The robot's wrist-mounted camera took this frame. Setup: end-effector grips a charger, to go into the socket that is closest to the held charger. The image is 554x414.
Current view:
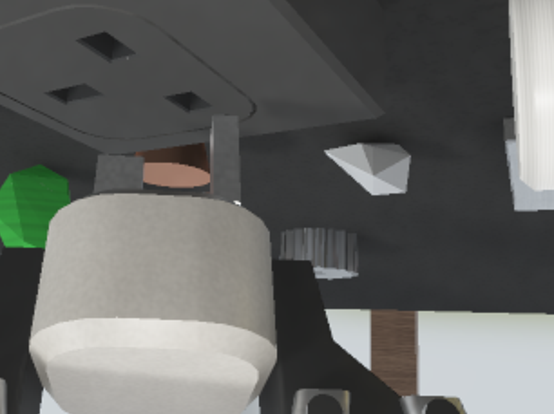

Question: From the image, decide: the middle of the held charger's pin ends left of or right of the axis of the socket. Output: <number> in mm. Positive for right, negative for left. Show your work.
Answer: Leading end at [164, 162], socket at [107, 87]
Gap along the axis ≈ 9.6 mm
Pushed straight in, it lands at [168, 112]
Its miss has a component of 63.3 px right
Scale that way ≈ 5.72 px/mm
Offset = 63.3 / 5.72 = 11.1 mm
=> 11.1

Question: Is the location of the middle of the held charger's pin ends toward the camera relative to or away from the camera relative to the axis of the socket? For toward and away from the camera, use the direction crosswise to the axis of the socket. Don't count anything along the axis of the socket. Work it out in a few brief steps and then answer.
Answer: Leading end at [164, 162], socket at [107, 87]
Gap along the axis ≈ 9.6 mm
Pushed straight in, it lands at [168, 112]
Its miss has a component of 17.3 px away from the camera
Scale that way ≈ 2.19 px/mm
Offset = 17.3 / 2.19 = 7.9 mm
=> away

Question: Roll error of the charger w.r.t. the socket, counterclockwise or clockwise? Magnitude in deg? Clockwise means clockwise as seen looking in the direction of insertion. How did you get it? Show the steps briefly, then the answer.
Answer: Across its leading end, its midline runs from [99, 159] to [228, 166]
Matched to the socket, that would run from [112, 181] to [219, 141]
So it's rolled about 36° clockwise
=> clockwise, 36 degrees

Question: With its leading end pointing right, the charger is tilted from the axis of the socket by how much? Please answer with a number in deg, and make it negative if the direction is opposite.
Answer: -1

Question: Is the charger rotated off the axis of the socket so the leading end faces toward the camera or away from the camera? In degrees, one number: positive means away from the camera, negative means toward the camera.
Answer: 20

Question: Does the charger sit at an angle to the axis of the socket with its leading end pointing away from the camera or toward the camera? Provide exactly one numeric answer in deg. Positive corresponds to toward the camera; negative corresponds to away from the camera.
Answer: -20

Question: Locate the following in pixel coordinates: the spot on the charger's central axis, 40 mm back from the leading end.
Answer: [152, 386]

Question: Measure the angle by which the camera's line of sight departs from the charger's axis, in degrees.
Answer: 53 degrees

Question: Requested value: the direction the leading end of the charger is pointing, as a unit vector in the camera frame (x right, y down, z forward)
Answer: [0.02, -0.81, 0.58]
